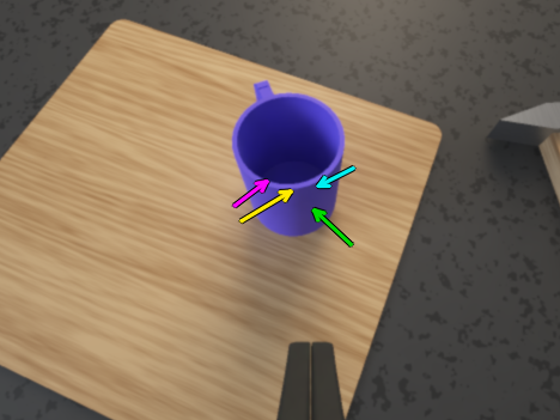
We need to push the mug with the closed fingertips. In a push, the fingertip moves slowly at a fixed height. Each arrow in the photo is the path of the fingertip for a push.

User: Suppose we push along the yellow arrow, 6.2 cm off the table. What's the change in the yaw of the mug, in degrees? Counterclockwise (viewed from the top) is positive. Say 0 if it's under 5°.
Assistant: 20

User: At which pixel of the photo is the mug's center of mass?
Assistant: (289, 170)

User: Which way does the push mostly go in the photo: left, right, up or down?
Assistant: right

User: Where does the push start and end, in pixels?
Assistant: From (241, 221) to (290, 191)
